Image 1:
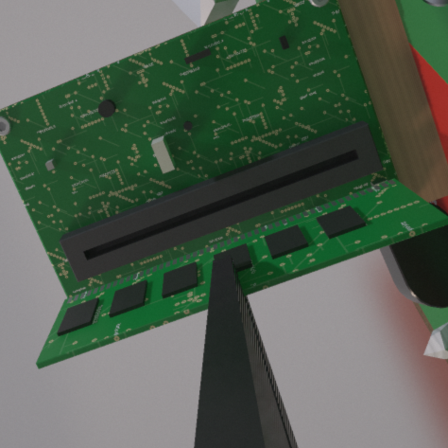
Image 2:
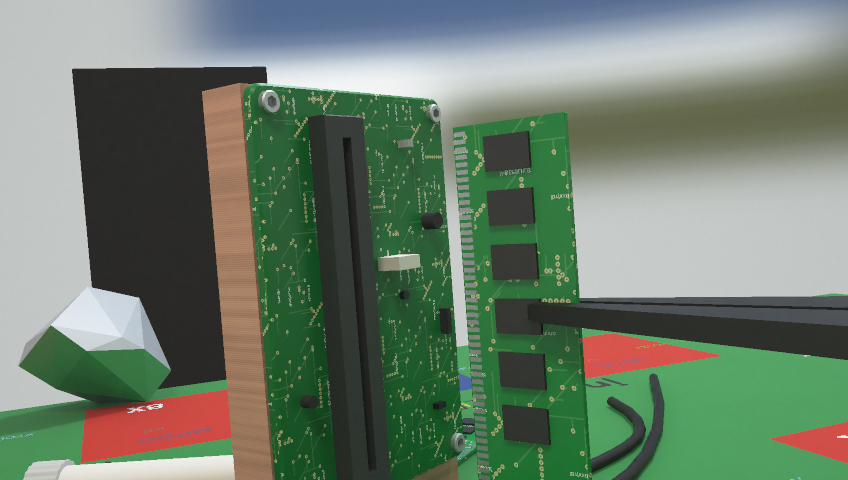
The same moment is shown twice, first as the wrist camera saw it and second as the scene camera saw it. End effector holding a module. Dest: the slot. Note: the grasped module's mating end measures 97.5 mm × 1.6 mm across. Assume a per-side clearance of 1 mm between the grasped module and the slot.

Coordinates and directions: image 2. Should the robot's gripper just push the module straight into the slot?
No. Shift the module 0.8 mm toward the viewer. Then guide it straight in.
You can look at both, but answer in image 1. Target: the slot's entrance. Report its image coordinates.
[217, 206]
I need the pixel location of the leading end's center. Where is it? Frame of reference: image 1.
[225, 243]
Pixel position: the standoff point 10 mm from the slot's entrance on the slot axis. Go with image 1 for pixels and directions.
[219, 215]
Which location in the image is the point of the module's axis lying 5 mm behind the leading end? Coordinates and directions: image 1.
[226, 249]
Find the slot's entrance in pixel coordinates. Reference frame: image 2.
[359, 306]
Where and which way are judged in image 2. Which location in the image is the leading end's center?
[467, 309]
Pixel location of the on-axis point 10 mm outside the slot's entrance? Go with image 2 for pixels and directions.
[385, 306]
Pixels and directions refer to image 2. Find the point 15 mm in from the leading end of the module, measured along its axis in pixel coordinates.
[515, 310]
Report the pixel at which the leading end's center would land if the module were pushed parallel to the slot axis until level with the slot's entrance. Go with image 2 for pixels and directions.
[361, 307]
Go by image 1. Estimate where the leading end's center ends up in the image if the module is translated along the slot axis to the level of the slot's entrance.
[218, 203]
